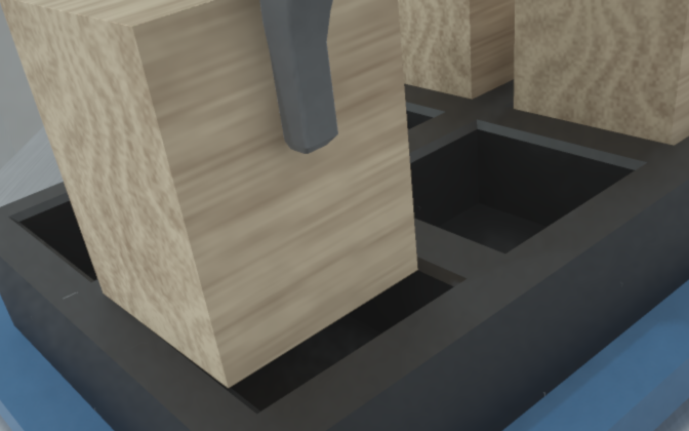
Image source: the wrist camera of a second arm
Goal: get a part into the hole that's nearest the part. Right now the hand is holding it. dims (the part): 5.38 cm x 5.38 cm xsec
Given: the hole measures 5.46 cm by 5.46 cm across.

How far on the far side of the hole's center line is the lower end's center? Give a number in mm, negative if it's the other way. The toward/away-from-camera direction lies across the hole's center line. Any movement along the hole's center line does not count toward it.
5.9
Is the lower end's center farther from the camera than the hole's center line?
yes
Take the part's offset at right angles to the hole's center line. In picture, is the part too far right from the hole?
No
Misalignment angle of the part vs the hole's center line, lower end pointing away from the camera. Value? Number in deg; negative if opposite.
0
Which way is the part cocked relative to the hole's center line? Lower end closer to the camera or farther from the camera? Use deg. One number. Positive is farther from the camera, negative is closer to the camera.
0
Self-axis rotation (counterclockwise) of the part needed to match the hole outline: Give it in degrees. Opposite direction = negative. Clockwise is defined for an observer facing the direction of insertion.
-1
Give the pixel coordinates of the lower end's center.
(255, 281)
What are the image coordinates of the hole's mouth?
(284, 290)
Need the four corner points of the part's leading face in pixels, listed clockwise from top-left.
(103, 293), (275, 207), (417, 269), (228, 388)
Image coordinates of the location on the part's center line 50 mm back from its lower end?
(210, 72)
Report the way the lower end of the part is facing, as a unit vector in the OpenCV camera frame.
[0.14, 0.82, 0.56]
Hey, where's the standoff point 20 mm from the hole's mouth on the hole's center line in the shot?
(269, 213)
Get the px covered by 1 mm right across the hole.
4.3
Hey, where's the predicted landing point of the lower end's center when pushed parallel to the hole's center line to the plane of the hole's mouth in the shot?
(255, 282)
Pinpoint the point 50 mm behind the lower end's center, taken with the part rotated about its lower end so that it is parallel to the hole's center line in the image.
(210, 72)
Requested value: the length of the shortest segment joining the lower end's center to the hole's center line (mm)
8.6 mm
